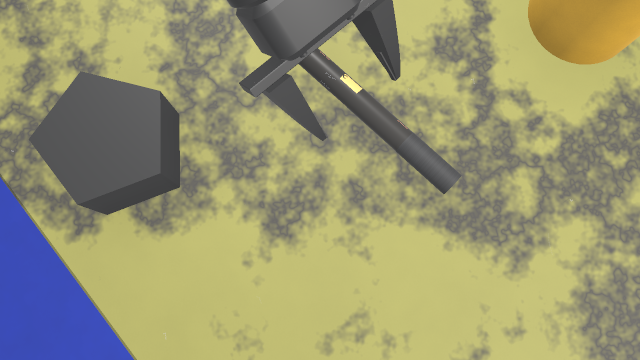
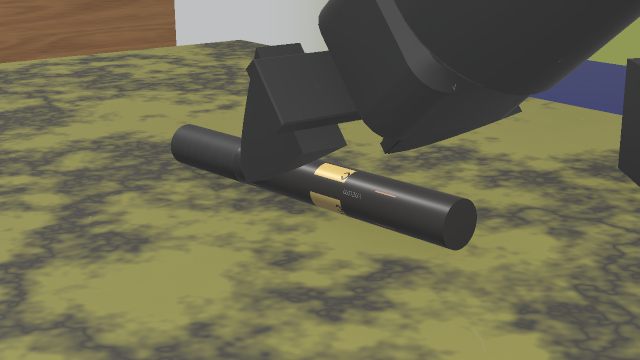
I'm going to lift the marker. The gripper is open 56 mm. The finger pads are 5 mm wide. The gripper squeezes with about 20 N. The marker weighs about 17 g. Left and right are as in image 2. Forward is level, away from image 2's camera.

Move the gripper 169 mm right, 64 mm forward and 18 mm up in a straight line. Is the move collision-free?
No.
